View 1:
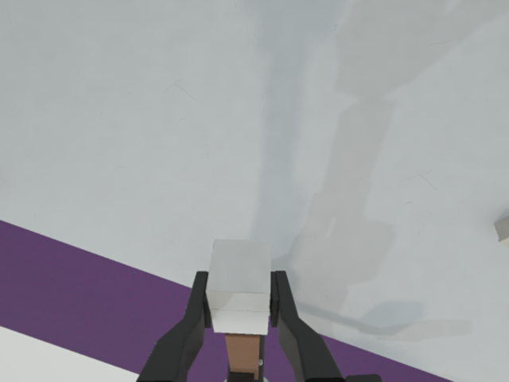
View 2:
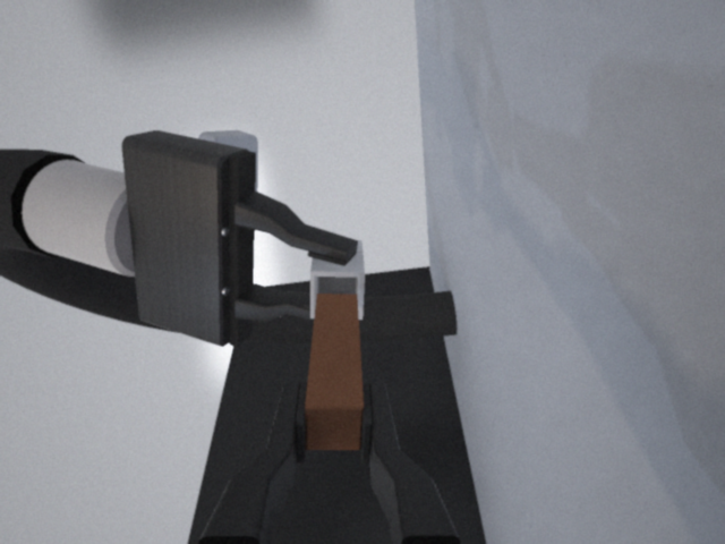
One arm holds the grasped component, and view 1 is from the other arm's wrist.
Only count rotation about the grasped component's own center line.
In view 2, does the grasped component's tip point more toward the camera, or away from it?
Away
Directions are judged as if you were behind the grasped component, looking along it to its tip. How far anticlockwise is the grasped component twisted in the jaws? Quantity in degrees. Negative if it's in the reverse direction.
0
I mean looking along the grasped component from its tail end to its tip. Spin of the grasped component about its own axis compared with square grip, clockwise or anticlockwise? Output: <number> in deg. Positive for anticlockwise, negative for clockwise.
0
